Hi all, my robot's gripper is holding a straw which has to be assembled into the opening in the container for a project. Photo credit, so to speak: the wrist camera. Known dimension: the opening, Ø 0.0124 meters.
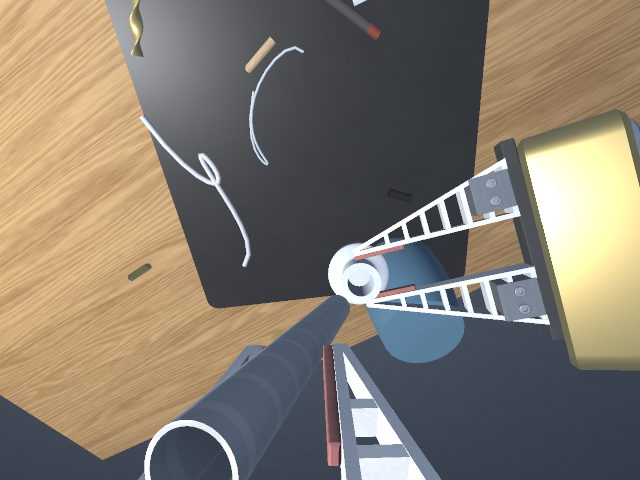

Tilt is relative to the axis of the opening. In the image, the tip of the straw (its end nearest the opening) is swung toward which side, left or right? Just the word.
right

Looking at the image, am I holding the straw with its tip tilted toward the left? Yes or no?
No

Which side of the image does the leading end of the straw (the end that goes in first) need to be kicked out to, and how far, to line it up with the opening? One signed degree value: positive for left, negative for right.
6°

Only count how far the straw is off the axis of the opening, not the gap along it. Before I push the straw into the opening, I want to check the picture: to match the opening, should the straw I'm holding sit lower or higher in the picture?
higher

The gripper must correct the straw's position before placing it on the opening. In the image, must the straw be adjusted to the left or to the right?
To the right

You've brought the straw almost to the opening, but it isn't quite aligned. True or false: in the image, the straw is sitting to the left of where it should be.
True

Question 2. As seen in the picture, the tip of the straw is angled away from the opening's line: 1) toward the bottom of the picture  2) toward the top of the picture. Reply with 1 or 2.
1

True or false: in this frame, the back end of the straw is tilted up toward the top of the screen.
True
